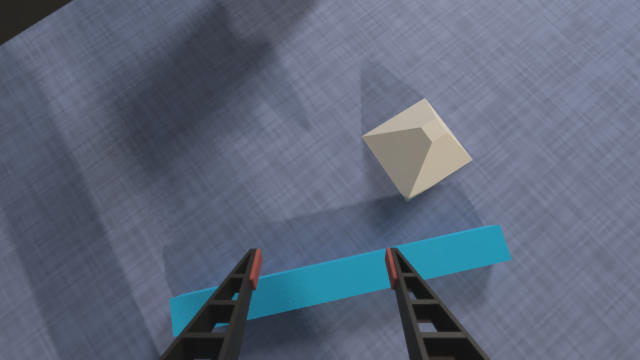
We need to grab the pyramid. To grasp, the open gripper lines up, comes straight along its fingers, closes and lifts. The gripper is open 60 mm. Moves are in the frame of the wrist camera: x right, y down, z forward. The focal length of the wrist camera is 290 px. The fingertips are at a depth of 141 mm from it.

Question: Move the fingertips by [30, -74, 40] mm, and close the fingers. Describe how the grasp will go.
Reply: A finger hits the pyramid on the way in.

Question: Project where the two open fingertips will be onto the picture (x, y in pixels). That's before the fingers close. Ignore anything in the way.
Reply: [322, 119] and [419, 117]
